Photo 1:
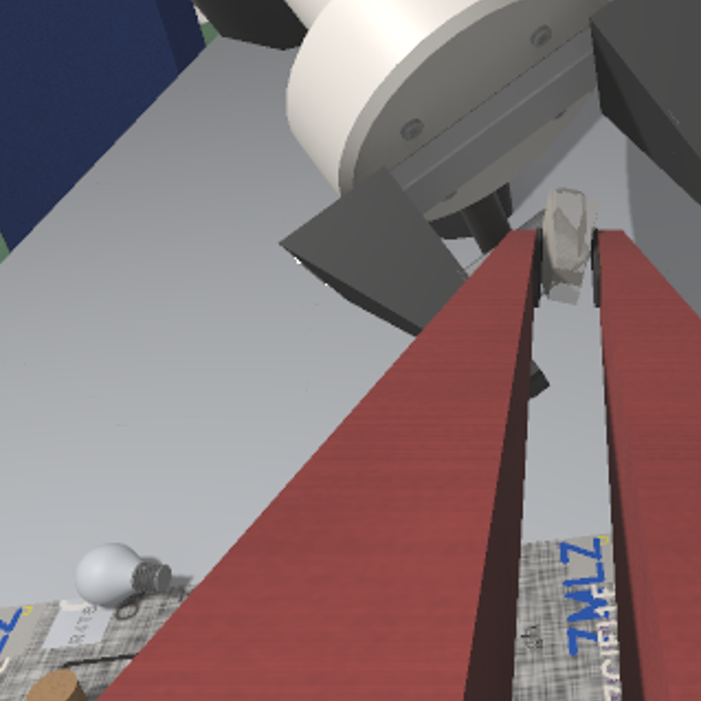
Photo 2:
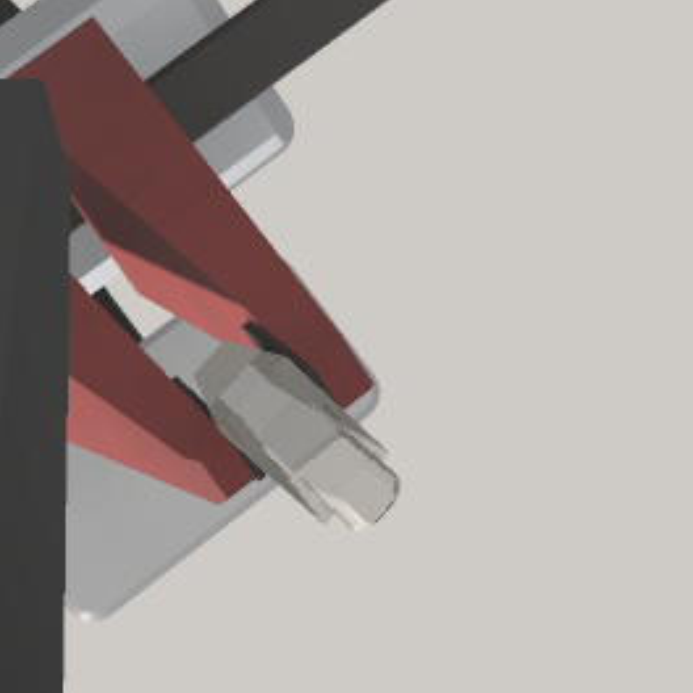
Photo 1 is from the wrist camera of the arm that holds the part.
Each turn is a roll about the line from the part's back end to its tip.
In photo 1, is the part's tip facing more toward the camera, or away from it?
away
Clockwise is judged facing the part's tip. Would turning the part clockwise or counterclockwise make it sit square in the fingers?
clockwise
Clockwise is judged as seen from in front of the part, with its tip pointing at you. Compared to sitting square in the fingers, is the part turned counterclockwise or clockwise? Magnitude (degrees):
counterclockwise, 11.8 degrees
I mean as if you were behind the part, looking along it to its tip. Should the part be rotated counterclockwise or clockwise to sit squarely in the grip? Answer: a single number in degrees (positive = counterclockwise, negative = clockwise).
+11.8
